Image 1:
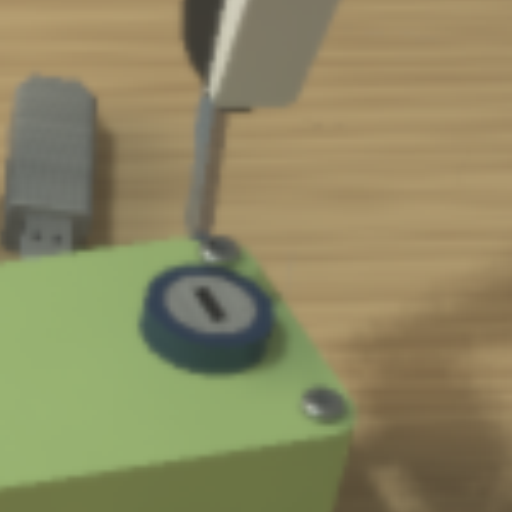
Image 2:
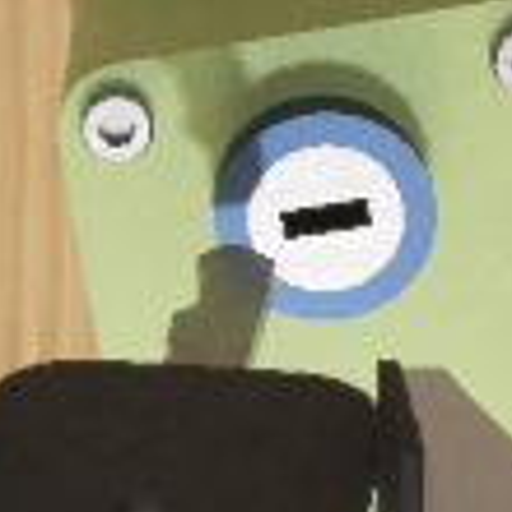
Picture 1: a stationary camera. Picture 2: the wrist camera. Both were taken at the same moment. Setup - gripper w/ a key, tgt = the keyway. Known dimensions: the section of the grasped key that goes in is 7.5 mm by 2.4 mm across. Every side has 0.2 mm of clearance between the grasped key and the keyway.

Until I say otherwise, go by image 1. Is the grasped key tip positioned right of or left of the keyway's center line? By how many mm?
left, 4.3 mm
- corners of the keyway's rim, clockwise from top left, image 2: [278, 211], [368, 196], [373, 226], [283, 240]
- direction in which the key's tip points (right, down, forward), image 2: [0.19, -0.27, 0.94]
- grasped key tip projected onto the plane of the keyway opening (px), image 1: [188, 270]

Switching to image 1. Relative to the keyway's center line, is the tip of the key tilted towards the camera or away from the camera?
towards

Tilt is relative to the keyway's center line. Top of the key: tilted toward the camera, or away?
Away

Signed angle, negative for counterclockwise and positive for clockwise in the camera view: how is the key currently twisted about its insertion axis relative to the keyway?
9°

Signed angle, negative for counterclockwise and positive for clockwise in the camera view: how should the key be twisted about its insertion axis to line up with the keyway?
-9°
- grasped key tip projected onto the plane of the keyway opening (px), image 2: [232, 232]
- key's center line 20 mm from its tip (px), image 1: [210, 119]
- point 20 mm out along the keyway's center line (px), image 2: [346, 303]
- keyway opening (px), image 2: [325, 218]

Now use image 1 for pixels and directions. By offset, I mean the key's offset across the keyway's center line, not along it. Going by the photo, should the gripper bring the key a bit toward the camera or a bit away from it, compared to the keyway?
A bit toward the camera, 7.0 mm.
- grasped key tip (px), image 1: [195, 236]
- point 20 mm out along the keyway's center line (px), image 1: [234, 199]
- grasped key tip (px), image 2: [235, 258]
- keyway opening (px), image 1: [210, 304]

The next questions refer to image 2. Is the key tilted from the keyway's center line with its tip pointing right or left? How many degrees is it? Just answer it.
right, 9 degrees

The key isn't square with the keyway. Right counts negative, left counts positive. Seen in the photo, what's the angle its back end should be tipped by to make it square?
-9°
